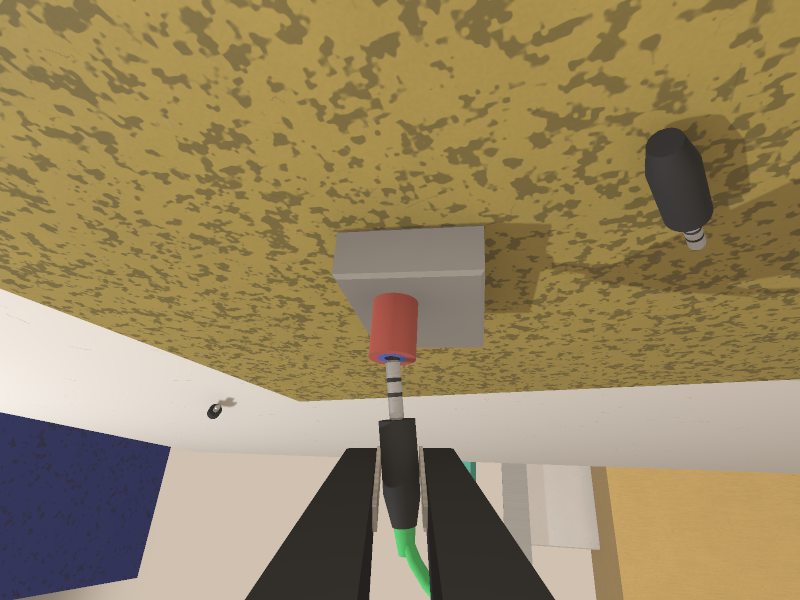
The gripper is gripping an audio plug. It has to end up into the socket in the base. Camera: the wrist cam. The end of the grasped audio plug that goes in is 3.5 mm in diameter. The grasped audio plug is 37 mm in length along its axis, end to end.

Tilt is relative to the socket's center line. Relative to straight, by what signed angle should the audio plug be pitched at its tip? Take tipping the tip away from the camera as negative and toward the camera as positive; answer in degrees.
-13°
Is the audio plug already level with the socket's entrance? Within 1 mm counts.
Yes
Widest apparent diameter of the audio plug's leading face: 10 px
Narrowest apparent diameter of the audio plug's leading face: 1 px
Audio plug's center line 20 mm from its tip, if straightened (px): x=387, y=446
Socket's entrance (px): x=392, y=358
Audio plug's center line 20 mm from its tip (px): x=398, y=446
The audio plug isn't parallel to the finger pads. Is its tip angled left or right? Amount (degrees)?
4° left
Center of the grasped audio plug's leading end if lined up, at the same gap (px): x=392, y=360
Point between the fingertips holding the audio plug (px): x=400, y=456
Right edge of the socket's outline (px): x=400, y=358
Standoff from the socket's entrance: 0.5 mm
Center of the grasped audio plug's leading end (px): x=392, y=360
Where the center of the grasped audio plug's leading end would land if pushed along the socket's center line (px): x=392, y=358
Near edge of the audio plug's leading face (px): x=392, y=360
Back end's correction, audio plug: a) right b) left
b
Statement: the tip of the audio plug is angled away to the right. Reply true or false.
false
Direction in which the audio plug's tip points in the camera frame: [-0.07, -0.98, 0.20]
